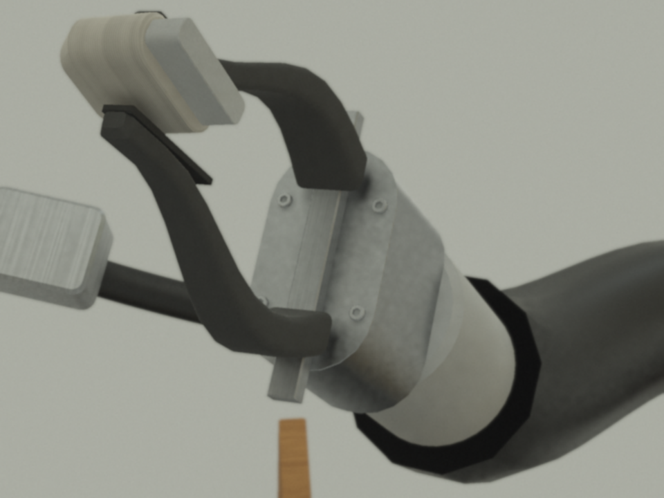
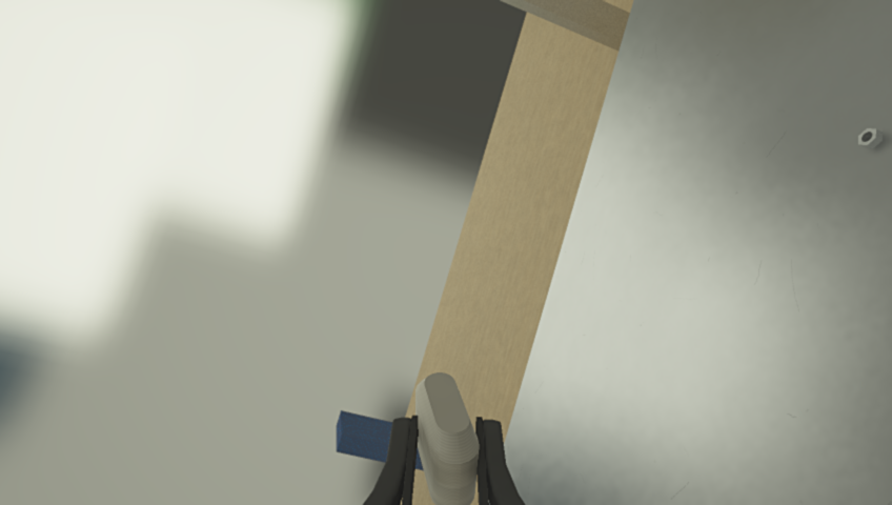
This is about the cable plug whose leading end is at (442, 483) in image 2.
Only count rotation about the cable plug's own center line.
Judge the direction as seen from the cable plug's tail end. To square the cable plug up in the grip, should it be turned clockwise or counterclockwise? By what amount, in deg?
Clockwise, 15 degrees

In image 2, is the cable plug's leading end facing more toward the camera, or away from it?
Away
